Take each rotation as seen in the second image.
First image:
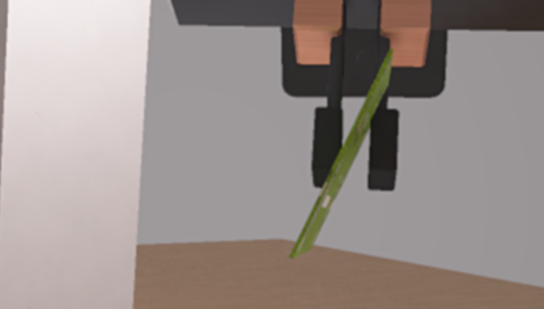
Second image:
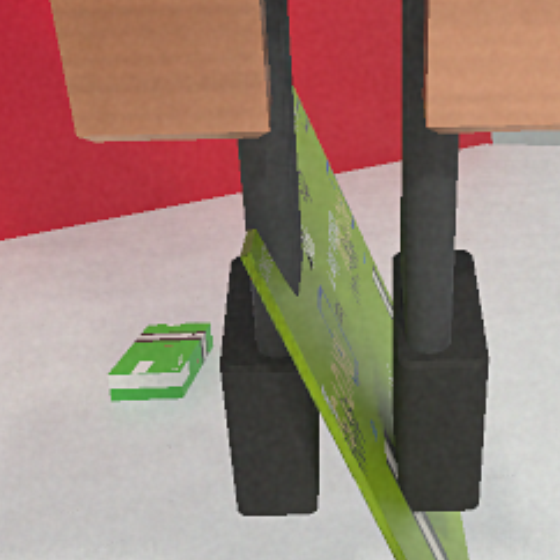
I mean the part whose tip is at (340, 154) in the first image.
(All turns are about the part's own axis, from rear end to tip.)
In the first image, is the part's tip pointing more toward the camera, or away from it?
toward

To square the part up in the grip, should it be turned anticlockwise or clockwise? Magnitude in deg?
clockwise, 23°

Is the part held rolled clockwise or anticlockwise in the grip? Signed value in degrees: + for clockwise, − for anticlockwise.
-23
